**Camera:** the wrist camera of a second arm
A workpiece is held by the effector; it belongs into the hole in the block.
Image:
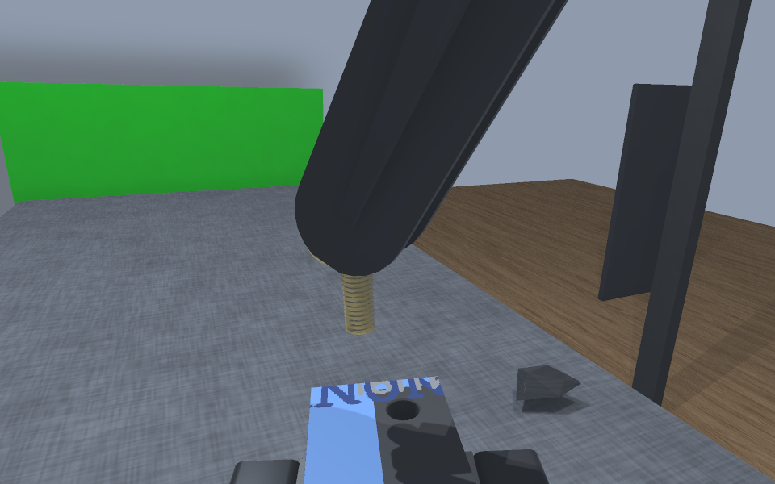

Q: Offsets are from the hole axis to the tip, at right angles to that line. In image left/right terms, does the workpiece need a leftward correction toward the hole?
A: No

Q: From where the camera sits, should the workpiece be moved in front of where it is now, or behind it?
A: behind

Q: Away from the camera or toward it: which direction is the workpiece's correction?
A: Away from the camera.

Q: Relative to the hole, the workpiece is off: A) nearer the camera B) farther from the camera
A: A
